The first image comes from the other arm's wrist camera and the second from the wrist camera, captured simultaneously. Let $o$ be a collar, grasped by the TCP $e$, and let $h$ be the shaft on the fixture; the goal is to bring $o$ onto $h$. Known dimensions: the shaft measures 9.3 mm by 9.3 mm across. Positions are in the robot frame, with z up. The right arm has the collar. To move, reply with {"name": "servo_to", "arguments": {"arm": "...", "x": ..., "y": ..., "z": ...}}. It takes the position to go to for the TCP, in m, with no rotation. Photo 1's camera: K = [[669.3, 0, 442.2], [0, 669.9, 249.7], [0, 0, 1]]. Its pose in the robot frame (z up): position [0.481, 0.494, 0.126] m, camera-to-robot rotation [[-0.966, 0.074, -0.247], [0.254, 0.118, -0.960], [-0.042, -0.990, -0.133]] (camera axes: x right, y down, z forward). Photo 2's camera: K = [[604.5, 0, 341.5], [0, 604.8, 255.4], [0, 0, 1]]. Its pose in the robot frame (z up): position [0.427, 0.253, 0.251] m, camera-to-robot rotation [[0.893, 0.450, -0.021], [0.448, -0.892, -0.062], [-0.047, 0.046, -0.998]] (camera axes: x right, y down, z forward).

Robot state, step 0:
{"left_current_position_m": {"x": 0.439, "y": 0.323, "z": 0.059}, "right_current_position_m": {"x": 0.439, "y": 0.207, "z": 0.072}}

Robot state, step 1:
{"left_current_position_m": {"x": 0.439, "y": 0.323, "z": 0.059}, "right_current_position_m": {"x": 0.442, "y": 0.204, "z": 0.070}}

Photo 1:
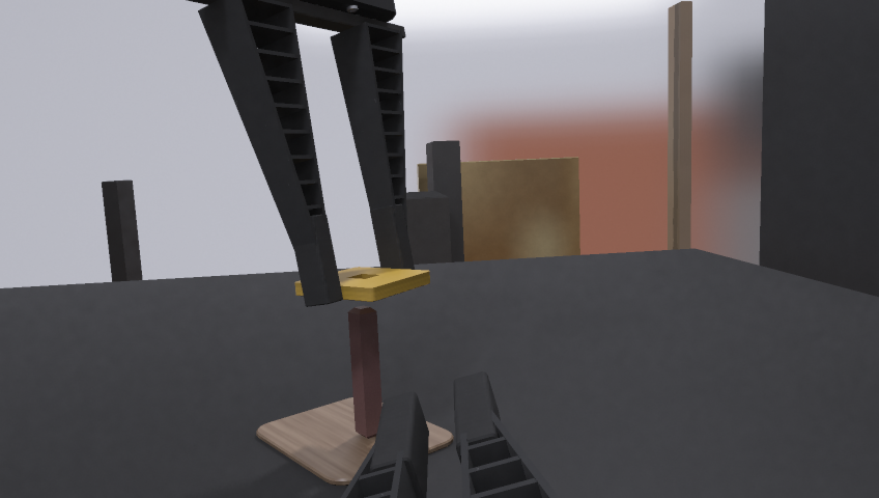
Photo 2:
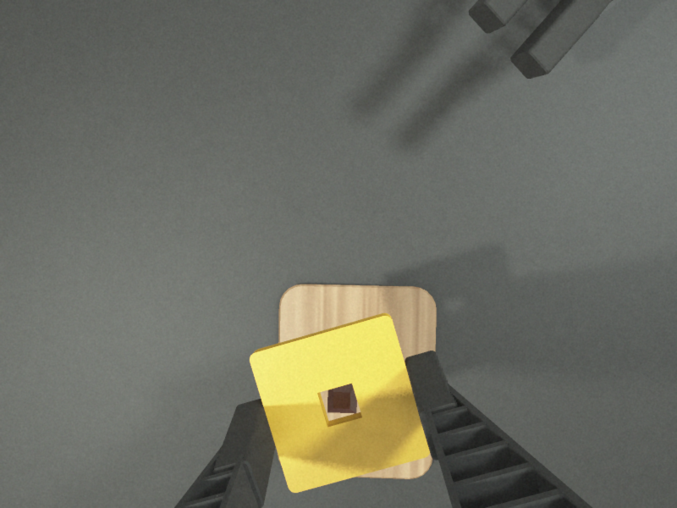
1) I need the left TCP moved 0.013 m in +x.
{"name": "servo_to", "arguments": {"arm": "left", "x": 0.452, "y": 0.323, "z": 0.059}}
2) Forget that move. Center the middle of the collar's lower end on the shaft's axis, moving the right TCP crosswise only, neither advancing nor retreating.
{"name": "servo_to", "arguments": {"arm": "right", "x": 0.443, "y": 0.202, "z": 0.070}}
